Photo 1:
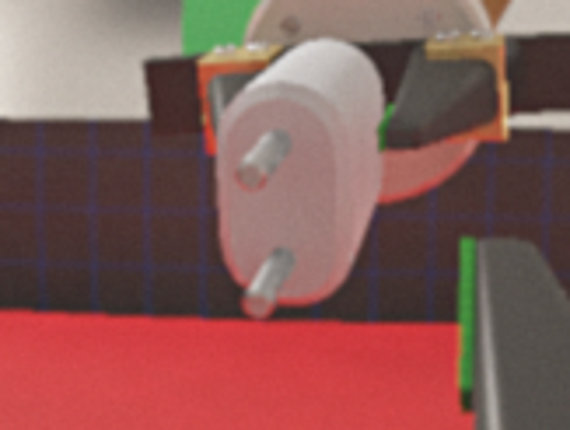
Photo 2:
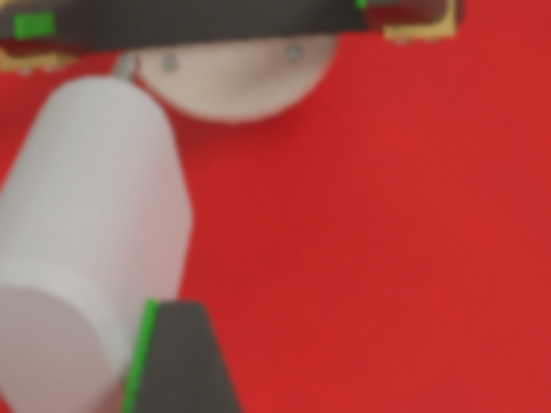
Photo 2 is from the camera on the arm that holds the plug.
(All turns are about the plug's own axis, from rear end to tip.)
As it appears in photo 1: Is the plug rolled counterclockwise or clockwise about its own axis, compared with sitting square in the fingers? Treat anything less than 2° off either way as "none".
Clockwise

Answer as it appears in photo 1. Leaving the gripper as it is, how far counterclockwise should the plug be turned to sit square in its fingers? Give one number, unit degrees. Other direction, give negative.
+5
